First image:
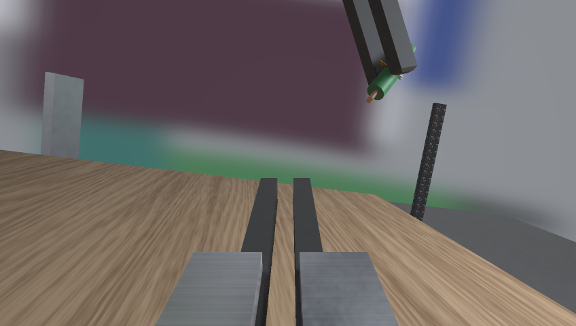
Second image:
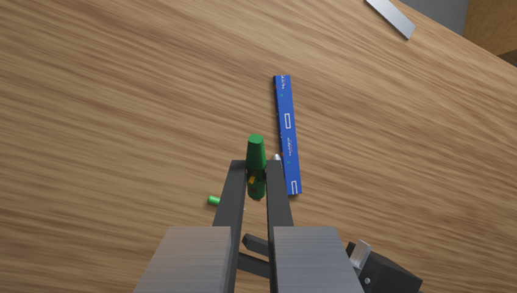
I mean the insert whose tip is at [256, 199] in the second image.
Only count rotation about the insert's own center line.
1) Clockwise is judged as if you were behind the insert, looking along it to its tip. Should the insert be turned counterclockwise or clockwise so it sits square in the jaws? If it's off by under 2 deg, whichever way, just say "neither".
Counterclockwise

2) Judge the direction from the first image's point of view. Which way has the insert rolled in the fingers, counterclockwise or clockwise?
Counterclockwise
